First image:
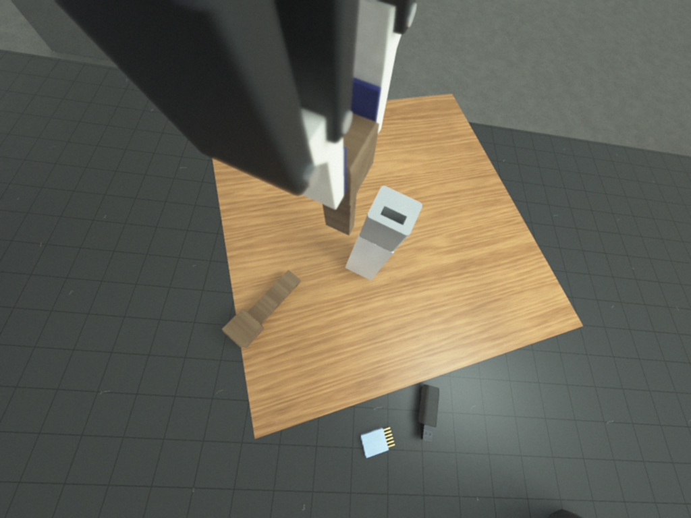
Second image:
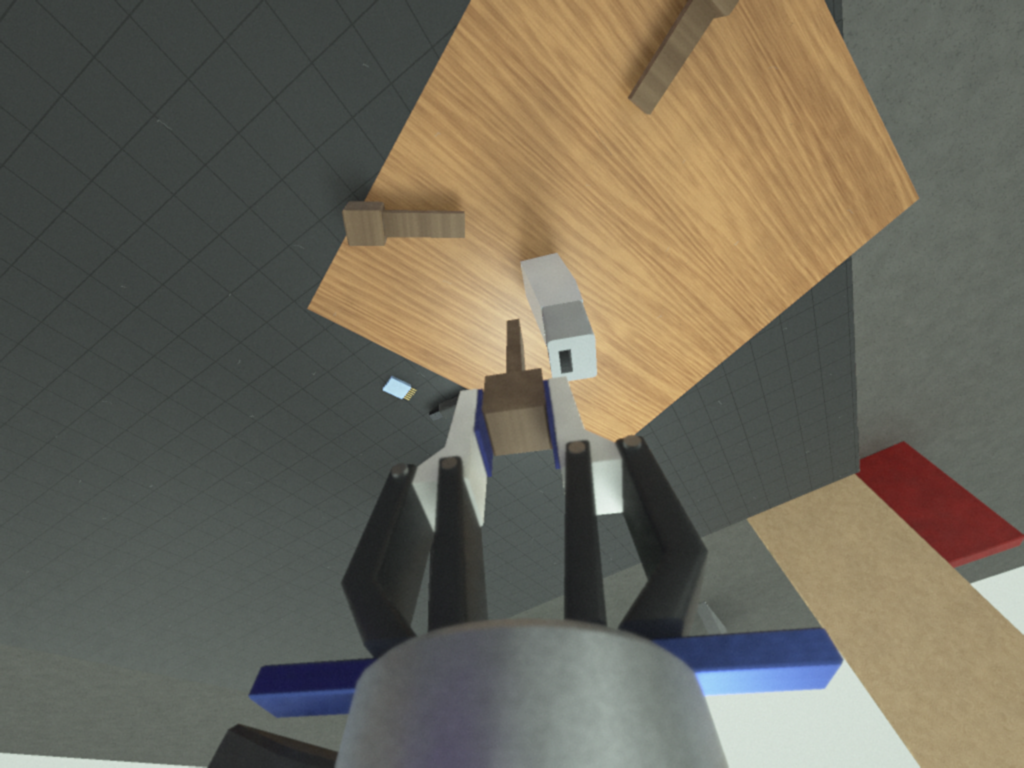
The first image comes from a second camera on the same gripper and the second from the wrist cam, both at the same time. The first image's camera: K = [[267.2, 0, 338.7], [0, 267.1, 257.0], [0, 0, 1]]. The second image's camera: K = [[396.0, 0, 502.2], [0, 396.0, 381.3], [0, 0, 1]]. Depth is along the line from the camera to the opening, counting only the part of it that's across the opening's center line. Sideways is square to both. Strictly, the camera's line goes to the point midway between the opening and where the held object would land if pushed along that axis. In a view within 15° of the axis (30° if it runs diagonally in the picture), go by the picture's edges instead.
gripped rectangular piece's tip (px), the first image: (339, 225)
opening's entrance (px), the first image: (393, 215)
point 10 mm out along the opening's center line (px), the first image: (397, 208)
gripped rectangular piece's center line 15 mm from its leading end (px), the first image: (339, 215)
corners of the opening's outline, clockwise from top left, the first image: (384, 205), (407, 216), (403, 225), (380, 214)
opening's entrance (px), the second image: (565, 361)
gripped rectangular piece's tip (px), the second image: (515, 333)
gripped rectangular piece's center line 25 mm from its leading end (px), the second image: (516, 357)
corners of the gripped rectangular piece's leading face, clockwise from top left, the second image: (506, 320), (519, 318), (523, 345), (511, 347)
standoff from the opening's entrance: 5.1 mm
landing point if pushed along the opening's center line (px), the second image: (514, 328)
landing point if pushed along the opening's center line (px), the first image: (339, 228)
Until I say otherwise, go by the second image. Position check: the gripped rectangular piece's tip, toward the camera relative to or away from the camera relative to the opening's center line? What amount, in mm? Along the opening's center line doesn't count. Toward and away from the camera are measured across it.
27.7 mm toward
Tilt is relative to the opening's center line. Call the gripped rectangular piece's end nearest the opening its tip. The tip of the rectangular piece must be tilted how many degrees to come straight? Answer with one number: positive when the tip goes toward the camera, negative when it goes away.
+5°
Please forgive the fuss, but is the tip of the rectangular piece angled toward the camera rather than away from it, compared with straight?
No
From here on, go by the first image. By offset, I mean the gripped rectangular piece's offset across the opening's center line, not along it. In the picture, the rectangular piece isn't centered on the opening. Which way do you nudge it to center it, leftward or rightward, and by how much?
Rightward, 29.0 mm
